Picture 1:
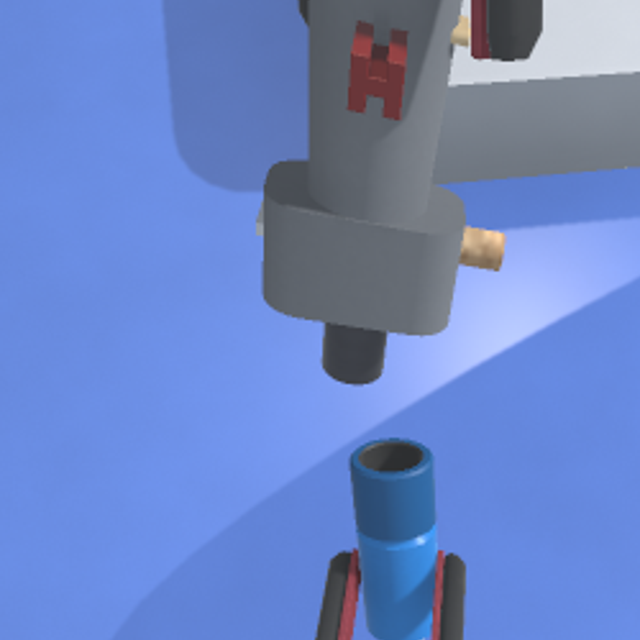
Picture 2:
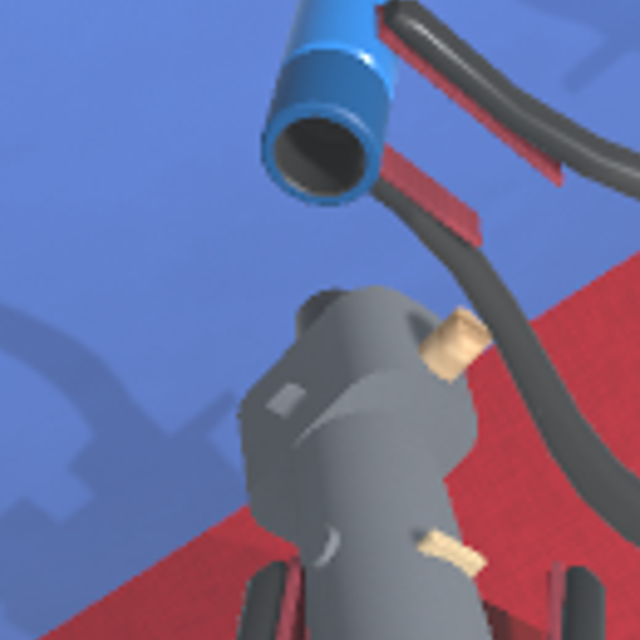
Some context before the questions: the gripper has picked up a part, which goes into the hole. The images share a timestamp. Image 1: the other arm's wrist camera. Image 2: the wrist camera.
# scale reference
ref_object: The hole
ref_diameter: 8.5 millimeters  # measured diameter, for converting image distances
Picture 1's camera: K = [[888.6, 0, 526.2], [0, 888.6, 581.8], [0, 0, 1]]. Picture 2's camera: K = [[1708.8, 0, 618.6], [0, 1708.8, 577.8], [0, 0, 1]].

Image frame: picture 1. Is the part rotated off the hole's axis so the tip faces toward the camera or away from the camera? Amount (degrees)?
away, 10°
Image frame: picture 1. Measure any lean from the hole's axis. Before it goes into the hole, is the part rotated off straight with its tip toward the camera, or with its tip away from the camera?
It's rotated with its tip away from the camera.
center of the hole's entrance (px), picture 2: (320, 157)
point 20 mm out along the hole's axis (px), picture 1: (381, 317)
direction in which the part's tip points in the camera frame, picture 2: [-0.24, -0.70, 0.68]
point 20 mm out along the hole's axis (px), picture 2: (293, 279)
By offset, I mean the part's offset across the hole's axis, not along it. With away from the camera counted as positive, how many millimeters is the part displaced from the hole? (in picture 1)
-6.7 mm
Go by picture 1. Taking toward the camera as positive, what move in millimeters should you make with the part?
-6.7 mm
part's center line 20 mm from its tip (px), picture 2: (361, 456)
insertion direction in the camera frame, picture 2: [0.00, -0.72, 0.69]
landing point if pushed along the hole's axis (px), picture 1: (363, 481)
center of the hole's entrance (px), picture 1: (391, 456)
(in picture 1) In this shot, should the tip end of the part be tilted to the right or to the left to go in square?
It should be tilted to the right.
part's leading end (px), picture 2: (333, 319)
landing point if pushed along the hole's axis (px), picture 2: (352, 222)
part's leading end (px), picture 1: (352, 368)
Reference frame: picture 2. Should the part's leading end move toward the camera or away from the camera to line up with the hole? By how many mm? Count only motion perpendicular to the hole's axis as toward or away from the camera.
toward, 6.6 mm
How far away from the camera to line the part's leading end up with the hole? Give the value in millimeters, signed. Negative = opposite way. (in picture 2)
-6.6
